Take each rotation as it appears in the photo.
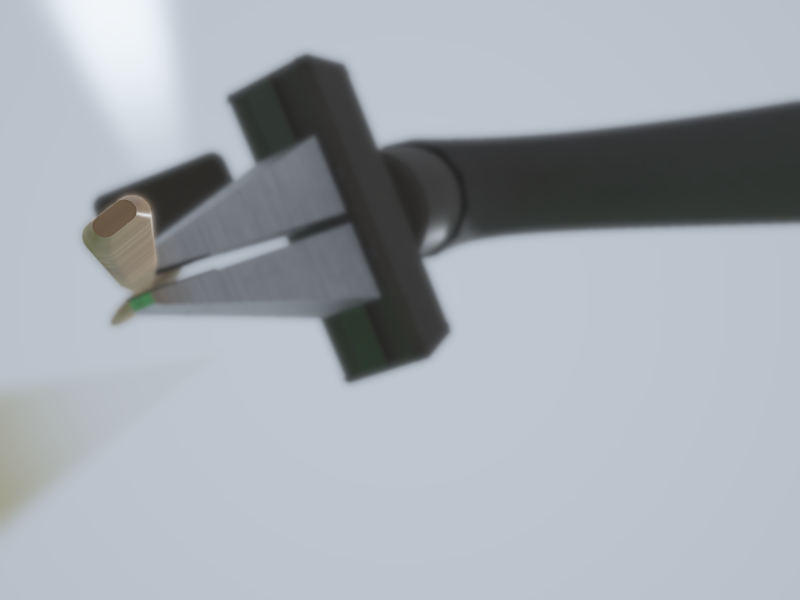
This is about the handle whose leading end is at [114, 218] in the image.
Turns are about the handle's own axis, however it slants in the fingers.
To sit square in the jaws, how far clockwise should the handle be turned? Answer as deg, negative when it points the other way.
19

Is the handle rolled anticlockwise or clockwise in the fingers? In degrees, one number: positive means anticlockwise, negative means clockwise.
19
